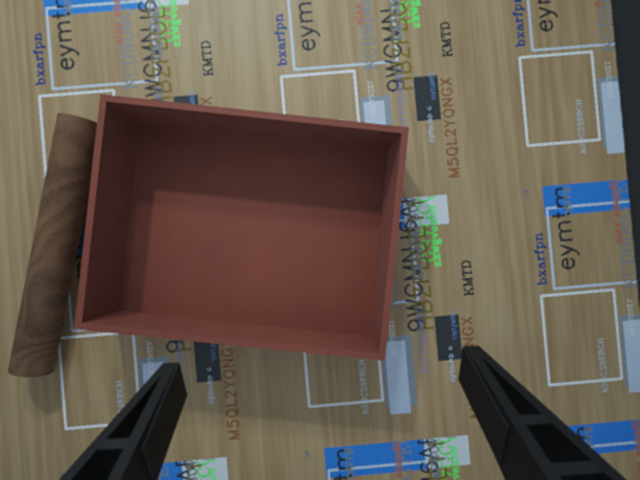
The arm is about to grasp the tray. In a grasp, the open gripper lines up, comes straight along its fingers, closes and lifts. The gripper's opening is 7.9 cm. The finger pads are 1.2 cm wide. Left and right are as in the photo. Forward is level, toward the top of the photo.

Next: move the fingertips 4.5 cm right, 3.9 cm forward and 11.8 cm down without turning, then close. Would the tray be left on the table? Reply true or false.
true

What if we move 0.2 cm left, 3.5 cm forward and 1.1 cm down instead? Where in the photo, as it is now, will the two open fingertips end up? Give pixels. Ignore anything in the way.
[190, 253] and [442, 240]

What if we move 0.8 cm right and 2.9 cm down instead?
[233, 351] and [453, 339]

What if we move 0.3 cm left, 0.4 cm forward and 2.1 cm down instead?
[196, 347] and [429, 334]

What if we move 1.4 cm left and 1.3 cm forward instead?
[135, 334] and [411, 319]

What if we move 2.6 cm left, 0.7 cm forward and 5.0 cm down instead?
[161, 319] and [354, 309]

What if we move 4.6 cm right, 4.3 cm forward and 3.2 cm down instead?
[339, 232] and [553, 221]

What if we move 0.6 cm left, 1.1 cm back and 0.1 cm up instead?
[161, 420] and [439, 404]

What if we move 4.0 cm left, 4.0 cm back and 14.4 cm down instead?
[195, 366] and [317, 359]
